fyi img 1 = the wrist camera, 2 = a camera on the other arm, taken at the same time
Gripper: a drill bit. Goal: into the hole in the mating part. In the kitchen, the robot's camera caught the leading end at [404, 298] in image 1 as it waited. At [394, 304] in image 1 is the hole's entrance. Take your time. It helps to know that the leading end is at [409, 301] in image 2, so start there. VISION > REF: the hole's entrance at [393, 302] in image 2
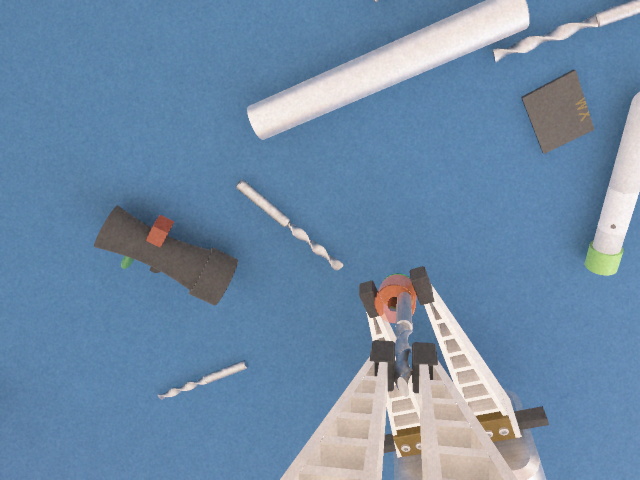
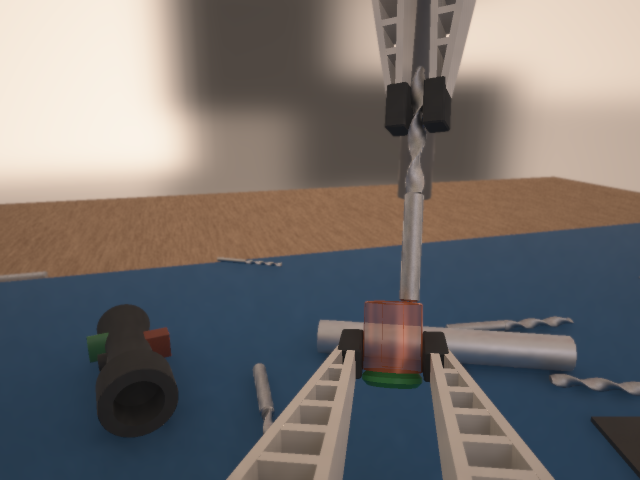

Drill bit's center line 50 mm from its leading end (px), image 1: [403, 347]
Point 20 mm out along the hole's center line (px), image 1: [390, 318]
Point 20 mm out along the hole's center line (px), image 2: [394, 238]
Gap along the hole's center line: 0.7 mm
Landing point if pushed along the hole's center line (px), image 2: [409, 303]
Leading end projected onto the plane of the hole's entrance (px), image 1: [404, 297]
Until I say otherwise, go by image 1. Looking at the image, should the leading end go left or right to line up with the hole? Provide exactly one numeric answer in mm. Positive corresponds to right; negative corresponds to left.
-3.2
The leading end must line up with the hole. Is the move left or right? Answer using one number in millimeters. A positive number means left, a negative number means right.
3.2
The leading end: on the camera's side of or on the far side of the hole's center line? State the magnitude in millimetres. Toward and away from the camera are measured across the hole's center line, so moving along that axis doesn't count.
Camera's side, 3.9 mm
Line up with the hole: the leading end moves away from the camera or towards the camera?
Away
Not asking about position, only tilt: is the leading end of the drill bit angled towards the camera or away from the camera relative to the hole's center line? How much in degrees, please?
Towards, 2°
